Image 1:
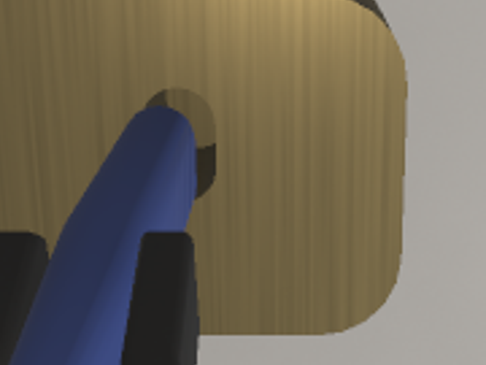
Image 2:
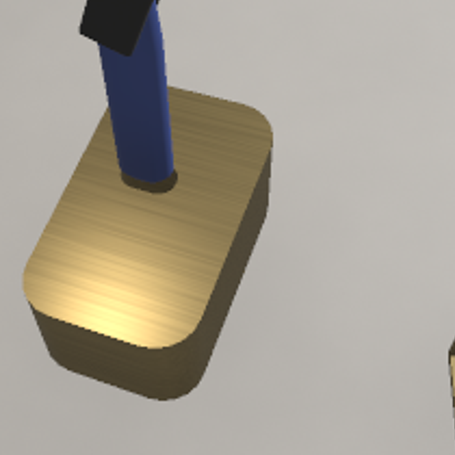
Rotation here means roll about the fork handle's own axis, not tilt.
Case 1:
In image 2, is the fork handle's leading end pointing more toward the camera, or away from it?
away
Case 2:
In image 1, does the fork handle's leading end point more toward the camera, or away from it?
away
